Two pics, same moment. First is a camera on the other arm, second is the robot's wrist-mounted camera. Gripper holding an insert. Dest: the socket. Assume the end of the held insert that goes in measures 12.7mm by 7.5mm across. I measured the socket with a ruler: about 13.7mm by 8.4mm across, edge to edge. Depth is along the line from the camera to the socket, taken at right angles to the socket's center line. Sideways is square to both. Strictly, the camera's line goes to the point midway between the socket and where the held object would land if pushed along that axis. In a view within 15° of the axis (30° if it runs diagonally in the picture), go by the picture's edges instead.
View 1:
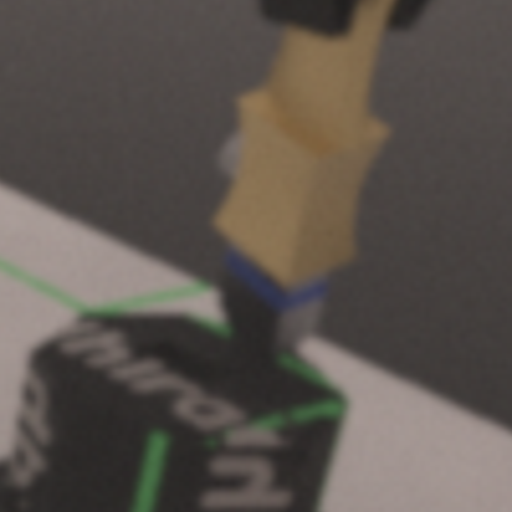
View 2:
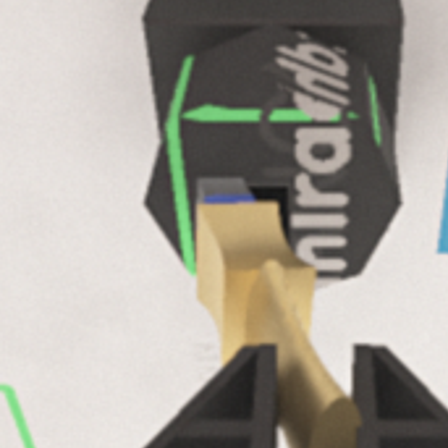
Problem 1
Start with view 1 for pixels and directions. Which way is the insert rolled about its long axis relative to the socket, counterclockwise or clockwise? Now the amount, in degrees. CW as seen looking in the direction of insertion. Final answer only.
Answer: clockwise, 6°
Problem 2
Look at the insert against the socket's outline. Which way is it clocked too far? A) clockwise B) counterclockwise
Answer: A
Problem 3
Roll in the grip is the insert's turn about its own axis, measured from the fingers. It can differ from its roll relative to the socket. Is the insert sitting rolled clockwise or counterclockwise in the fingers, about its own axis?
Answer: clockwise
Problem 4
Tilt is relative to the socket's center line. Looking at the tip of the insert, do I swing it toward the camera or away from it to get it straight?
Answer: Toward
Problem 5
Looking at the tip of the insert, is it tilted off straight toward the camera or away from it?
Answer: Away
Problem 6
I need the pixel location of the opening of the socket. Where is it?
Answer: (182, 359)
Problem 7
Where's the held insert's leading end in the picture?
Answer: (257, 347)
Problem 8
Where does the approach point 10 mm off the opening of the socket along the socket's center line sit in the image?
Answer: (195, 299)
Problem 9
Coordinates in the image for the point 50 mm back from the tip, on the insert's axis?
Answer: (323, 73)
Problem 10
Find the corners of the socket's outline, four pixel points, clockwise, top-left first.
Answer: (130, 346), (168, 337), (235, 372), (196, 382)
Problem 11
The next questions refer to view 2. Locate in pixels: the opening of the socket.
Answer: (266, 219)
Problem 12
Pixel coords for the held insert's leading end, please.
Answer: (213, 200)
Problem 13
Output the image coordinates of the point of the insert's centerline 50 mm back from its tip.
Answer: (279, 350)
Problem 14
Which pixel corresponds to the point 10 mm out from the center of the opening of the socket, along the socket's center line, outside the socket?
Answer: (263, 253)
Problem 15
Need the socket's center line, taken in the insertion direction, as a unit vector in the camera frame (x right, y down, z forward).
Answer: [0.00, -0.68, 0.73]
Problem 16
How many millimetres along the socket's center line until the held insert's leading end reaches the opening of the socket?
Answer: 3.0 mm
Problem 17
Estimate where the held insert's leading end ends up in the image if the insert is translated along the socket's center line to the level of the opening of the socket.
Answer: (214, 191)
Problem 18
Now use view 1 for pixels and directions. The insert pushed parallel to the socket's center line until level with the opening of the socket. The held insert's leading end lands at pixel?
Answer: (253, 364)
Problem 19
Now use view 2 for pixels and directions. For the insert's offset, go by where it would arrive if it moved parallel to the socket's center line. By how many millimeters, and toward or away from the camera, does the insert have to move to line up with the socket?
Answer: 4.7 mm away from the camera.
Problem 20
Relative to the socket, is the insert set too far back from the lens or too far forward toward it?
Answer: Too far forward toward the lens, 4.7 mm.
